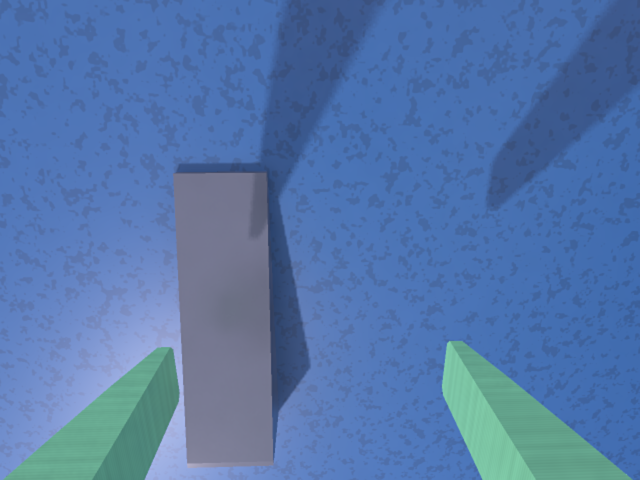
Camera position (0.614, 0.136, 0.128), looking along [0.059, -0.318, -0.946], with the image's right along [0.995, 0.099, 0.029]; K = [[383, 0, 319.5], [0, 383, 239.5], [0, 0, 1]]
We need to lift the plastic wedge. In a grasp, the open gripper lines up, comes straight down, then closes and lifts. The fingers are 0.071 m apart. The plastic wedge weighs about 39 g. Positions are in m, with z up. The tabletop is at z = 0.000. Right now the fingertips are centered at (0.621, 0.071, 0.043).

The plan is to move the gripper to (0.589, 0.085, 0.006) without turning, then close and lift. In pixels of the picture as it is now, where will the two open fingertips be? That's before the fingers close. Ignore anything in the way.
(113, 261) and (324, 258)

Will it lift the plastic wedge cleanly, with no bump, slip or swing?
Yes

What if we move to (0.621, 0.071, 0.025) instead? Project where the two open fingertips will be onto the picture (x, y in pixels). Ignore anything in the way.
(195, 333) and (425, 328)

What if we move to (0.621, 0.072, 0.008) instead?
(208, 306) and (412, 302)
